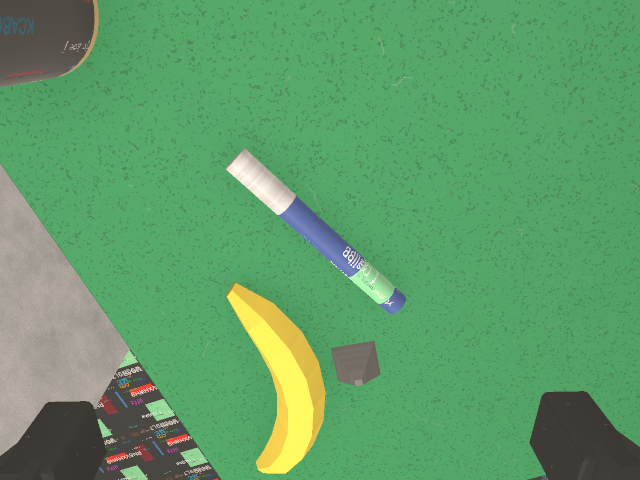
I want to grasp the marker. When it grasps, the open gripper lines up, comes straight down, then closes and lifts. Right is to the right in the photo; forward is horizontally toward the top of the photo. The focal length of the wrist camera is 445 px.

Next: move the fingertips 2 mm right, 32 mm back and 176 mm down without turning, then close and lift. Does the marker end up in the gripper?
Yes.

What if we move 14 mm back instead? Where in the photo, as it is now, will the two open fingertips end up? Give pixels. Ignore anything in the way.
(113, 470) and (522, 461)

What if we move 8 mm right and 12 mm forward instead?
(126, 387) and (580, 378)

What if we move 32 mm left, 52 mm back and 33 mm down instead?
(80, 461) and (369, 455)

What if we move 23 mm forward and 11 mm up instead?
(49, 387) and (586, 377)
